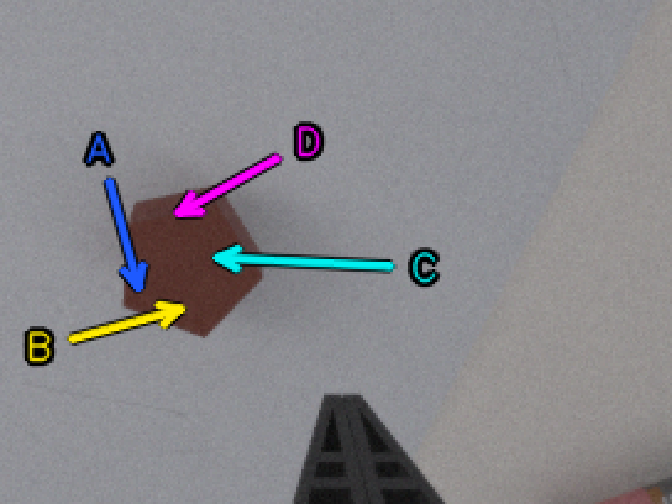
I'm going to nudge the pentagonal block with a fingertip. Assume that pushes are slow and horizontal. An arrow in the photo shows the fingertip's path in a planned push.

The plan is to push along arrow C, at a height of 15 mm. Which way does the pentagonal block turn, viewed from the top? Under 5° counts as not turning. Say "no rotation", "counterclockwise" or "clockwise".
no rotation
